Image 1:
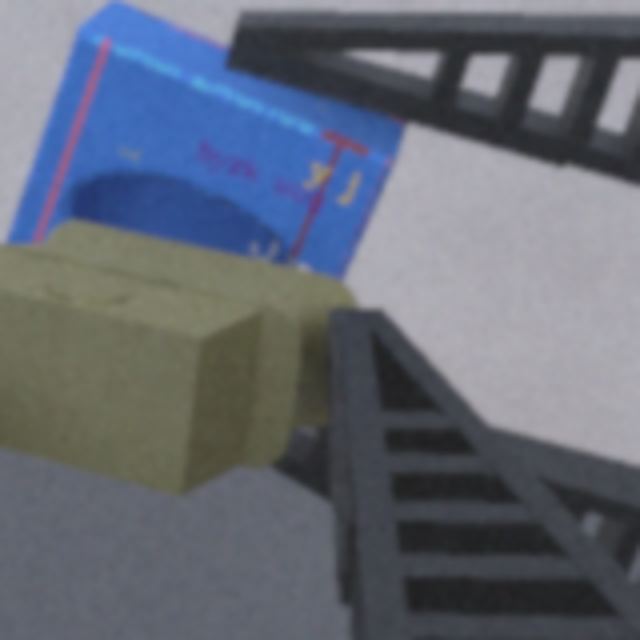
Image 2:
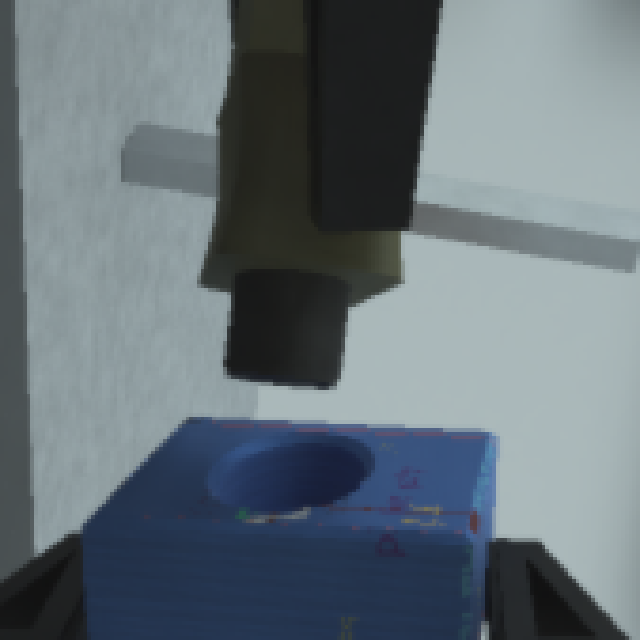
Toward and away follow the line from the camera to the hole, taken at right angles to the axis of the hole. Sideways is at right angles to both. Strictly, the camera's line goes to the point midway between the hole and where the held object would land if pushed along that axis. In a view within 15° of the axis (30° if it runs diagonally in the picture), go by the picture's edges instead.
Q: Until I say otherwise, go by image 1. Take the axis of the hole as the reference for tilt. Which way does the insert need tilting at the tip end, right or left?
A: Left

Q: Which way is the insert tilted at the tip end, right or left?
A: Right

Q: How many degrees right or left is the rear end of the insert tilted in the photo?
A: 17° left.

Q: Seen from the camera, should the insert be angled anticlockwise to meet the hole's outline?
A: No

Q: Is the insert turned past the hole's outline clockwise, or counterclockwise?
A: counterclockwise

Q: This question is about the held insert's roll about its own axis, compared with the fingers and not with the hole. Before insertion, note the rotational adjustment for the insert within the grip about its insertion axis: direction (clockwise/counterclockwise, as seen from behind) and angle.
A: Counterclockwise, 7°

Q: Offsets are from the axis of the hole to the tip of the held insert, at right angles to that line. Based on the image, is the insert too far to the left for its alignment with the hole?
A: No

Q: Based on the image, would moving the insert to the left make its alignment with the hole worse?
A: No

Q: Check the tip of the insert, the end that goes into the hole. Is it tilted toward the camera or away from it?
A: Away from it

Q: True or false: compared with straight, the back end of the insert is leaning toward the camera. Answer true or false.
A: true
